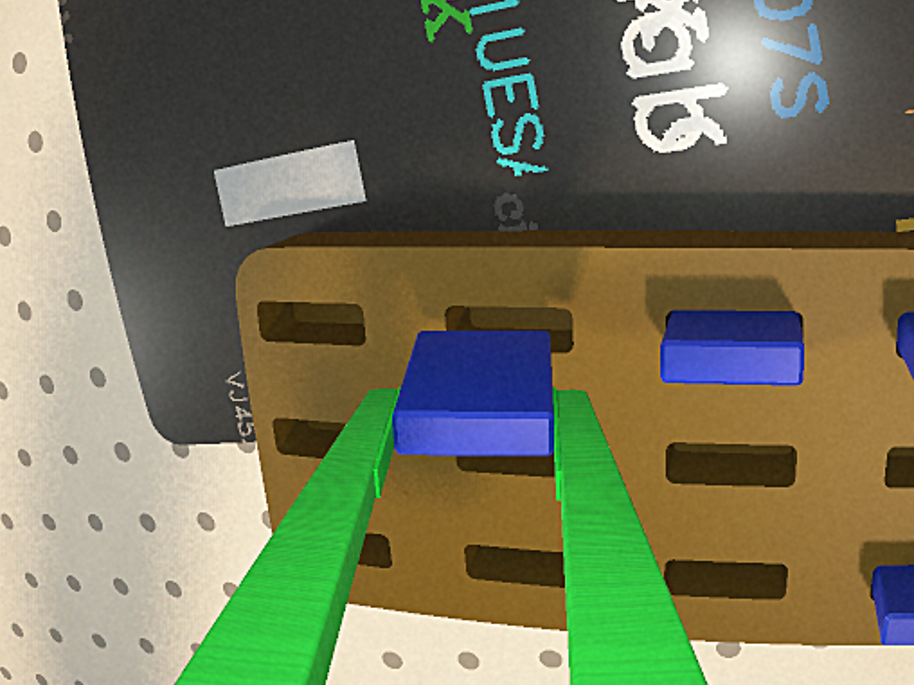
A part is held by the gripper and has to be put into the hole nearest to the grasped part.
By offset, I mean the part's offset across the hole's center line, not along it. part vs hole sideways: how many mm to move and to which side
2 mm, right

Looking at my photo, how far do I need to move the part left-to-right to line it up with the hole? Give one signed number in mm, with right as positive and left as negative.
+2 mm

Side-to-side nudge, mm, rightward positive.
2 mm

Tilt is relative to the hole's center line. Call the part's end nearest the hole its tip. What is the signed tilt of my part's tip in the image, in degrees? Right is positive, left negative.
-14°

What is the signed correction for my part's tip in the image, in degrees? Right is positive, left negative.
14°

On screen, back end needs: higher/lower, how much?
Higher, 5°

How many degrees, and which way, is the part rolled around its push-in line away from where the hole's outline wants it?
3° clockwise.

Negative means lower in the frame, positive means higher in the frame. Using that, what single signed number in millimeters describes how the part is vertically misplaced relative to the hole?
-1 mm
